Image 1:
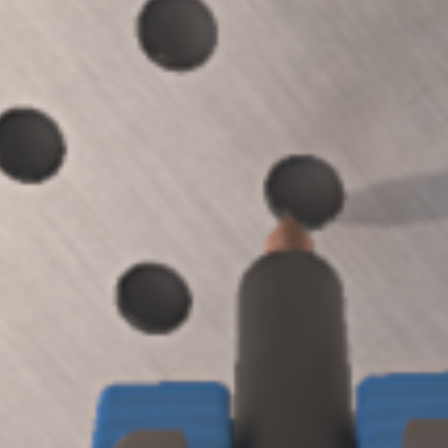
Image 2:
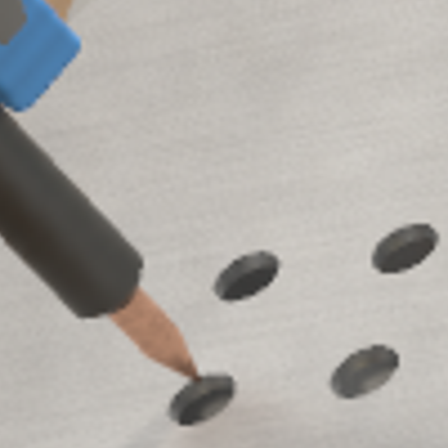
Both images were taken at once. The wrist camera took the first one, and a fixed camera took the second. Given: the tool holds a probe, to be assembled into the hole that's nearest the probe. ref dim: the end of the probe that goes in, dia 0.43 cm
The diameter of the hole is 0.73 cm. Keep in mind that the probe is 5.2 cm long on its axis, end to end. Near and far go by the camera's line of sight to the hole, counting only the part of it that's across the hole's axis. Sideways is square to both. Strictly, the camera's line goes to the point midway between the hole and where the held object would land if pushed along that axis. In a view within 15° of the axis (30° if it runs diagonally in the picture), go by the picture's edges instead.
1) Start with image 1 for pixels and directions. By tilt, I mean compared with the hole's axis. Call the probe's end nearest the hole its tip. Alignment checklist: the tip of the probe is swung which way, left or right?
left
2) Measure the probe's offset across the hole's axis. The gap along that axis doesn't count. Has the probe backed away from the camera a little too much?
Yes
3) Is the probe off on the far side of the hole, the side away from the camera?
Yes
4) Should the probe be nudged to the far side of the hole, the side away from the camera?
No
